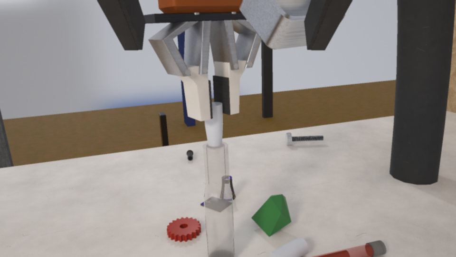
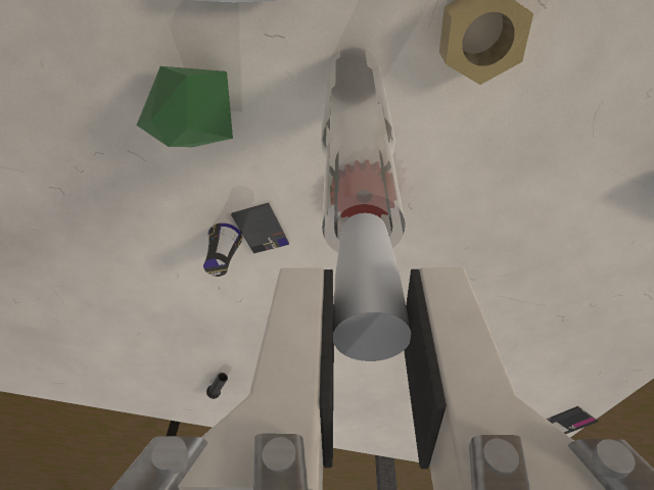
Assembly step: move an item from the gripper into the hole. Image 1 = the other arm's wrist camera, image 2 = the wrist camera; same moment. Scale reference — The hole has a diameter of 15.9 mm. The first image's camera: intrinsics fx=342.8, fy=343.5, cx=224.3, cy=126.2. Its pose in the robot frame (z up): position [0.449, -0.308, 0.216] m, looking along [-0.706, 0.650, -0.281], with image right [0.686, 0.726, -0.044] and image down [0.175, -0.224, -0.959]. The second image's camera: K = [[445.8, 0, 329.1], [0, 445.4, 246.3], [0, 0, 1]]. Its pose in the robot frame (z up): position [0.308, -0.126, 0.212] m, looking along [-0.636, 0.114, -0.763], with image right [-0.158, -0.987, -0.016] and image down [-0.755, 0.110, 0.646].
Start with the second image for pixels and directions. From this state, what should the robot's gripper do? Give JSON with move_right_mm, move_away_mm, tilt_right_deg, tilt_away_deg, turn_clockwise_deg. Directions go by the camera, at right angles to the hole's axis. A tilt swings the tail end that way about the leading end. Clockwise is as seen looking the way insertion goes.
{"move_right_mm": 0.0, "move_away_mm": 0.0, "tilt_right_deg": 0, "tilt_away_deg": 0, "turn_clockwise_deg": 0}
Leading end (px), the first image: [215, 144]
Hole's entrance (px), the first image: [215, 145]
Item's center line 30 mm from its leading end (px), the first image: [213, 110]
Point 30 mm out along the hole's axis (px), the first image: [213, 112]
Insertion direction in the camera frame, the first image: [0.04, 0.96, 0.28]
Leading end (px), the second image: [363, 231]
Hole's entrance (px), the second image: [363, 228]
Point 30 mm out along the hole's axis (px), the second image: [369, 311]
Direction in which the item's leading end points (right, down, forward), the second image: [0.01, -0.65, 0.76]
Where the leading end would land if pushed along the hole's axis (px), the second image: [363, 228]
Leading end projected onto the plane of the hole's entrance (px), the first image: [215, 145]

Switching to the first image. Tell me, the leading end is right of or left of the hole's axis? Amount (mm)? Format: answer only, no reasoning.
Left, 0.1 mm
